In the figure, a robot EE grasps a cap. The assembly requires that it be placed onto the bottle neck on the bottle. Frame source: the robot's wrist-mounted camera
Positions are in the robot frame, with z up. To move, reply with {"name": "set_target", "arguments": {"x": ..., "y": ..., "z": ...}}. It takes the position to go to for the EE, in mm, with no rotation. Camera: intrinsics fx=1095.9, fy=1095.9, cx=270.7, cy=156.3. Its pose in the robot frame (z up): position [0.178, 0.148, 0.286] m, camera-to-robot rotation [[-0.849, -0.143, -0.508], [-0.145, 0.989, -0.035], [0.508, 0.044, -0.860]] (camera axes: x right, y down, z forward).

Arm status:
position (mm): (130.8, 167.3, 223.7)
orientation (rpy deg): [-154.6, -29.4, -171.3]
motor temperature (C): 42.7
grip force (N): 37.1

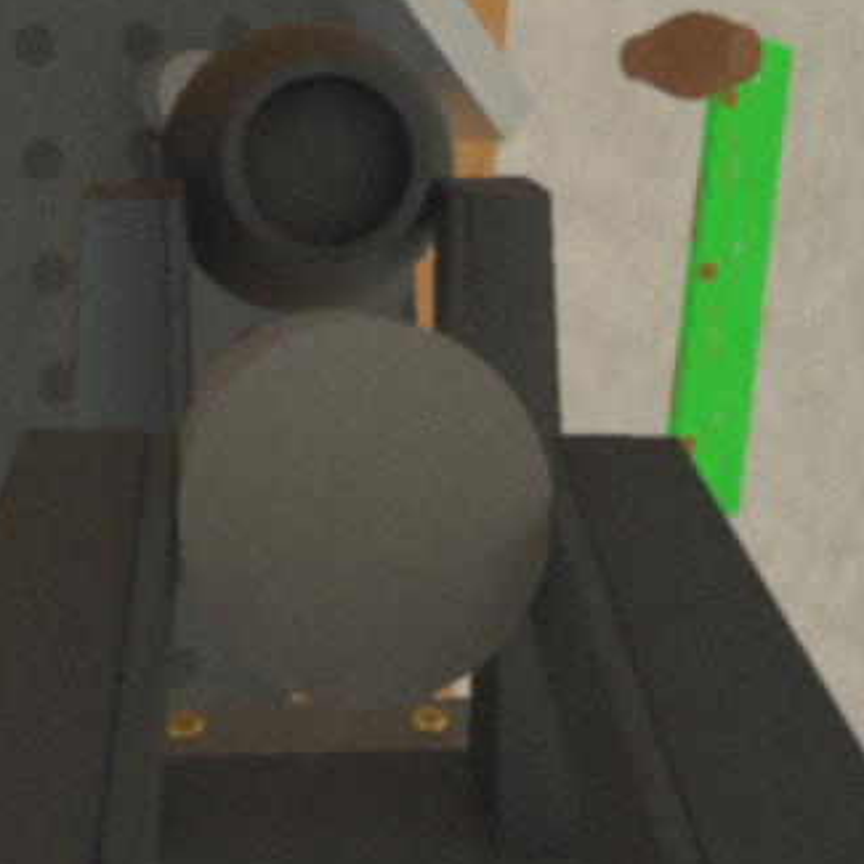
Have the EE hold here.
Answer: {"name": "set_target", "arguments": {"x": 130.8, "y": 167.3, "z": 223.7}}
